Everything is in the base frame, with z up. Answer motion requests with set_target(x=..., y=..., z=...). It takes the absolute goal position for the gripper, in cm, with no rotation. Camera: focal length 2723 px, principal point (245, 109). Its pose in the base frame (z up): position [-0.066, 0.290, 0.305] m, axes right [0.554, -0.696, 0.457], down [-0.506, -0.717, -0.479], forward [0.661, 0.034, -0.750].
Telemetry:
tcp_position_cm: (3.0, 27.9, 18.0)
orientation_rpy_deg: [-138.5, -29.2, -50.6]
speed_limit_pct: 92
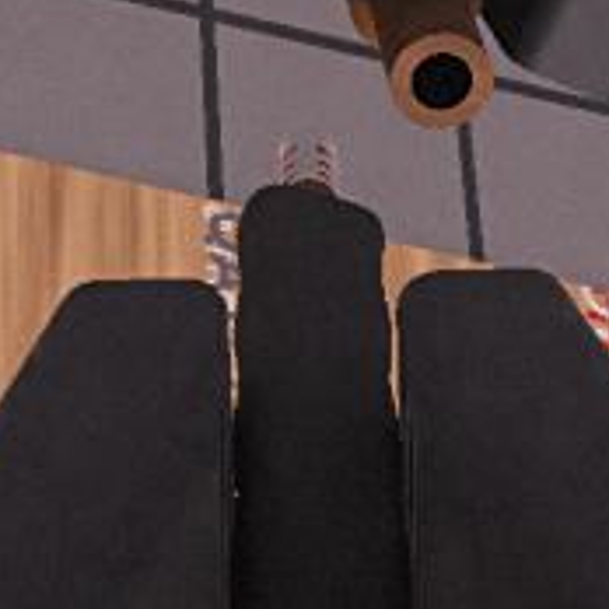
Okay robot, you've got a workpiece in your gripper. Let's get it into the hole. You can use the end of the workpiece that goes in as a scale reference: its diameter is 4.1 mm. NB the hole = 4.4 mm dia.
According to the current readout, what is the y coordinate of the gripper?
27.9 cm
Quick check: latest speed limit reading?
92%
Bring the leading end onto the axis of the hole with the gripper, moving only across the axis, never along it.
set_target(x=3.7, y=27.6, z=18.8)
